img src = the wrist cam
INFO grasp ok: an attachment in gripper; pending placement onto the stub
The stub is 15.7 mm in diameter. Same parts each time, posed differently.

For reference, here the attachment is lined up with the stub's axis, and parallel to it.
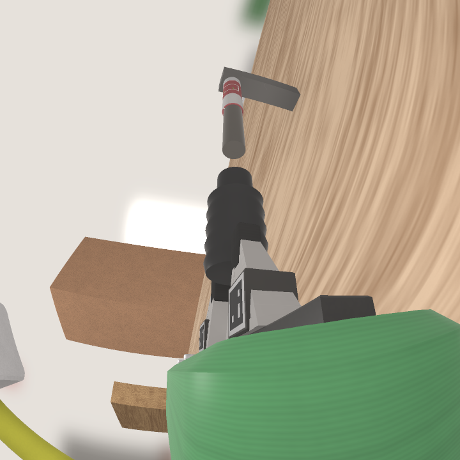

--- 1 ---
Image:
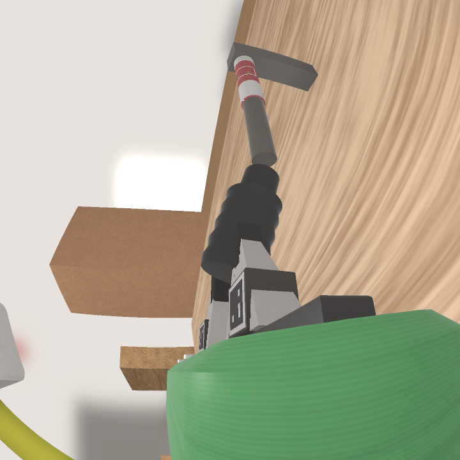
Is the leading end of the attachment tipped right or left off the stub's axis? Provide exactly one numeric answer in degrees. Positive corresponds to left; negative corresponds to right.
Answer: -19

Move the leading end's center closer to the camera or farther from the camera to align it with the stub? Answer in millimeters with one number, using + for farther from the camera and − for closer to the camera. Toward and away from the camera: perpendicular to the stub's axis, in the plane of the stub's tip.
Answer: 3.2
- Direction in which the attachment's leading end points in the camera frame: [0.30, -0.84, 0.45]

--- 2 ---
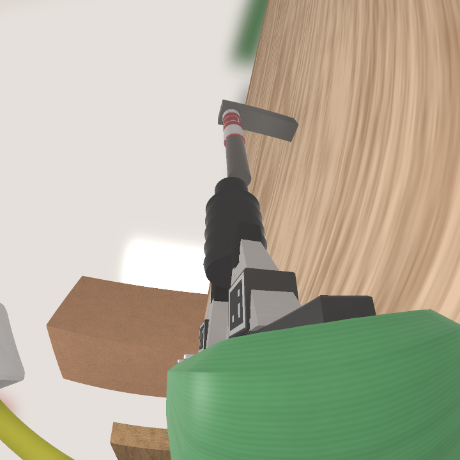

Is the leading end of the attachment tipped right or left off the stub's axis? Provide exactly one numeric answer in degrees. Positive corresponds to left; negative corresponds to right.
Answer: 0

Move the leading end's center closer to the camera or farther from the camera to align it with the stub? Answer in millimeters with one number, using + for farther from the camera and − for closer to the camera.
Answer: 1.5
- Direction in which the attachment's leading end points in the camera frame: [-0.04, -0.72, 0.69]

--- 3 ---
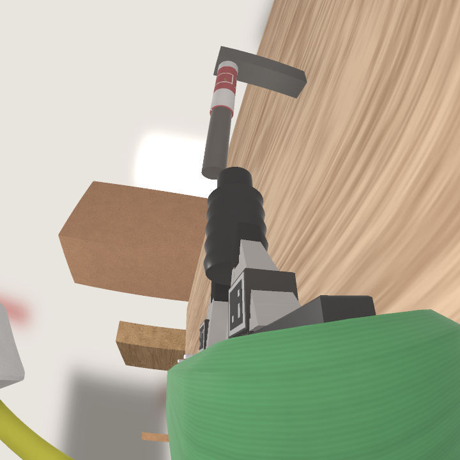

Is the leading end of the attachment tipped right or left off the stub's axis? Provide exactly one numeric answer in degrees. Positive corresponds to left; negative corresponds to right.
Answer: 3

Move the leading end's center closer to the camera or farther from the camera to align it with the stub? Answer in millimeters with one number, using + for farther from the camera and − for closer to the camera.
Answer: 8.2
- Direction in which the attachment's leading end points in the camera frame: [0.00, -0.83, 0.56]

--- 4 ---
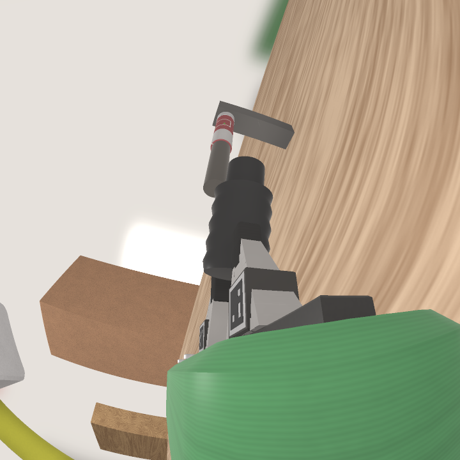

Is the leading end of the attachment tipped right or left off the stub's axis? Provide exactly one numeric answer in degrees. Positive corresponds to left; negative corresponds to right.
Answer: -3

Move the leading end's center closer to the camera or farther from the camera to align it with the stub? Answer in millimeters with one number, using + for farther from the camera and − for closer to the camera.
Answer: 26.7
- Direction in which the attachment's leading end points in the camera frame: [0.12, -0.92, 0.38]

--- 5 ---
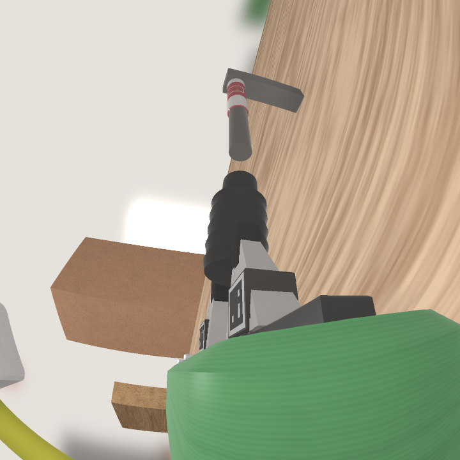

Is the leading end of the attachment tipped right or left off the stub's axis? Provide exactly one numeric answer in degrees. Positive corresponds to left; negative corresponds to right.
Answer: -4

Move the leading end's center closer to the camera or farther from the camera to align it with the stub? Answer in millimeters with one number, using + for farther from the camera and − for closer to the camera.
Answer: -1.8
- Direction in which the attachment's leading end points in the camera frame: [0.06, -0.79, 0.61]

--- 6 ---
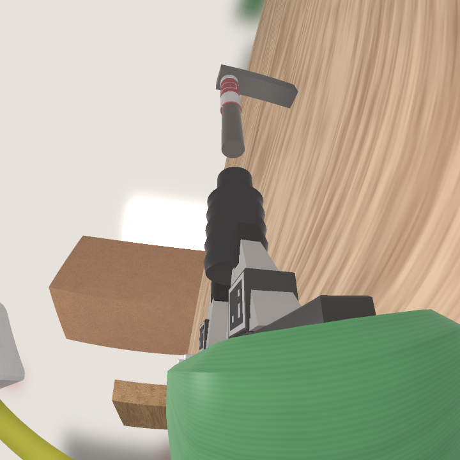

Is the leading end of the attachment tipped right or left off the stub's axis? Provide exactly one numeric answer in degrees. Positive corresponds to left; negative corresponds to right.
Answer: -1

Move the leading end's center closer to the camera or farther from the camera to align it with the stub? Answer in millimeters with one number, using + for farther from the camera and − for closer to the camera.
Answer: 0.0
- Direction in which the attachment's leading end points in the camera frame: [0.00, -0.83, 0.56]

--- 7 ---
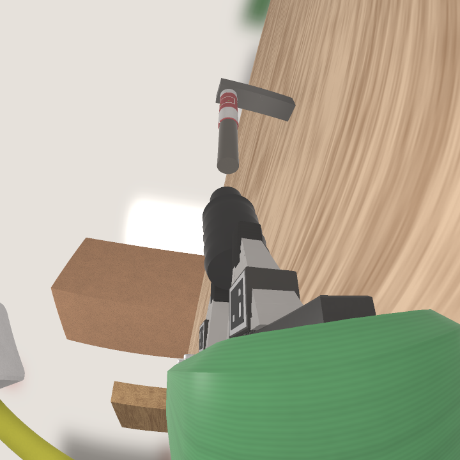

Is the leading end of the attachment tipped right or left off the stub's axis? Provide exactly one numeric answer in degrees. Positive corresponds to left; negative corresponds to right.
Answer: 6

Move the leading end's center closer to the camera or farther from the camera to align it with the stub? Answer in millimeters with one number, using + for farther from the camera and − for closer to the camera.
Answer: -2.1
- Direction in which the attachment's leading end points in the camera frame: [-0.11, -0.61, 0.79]
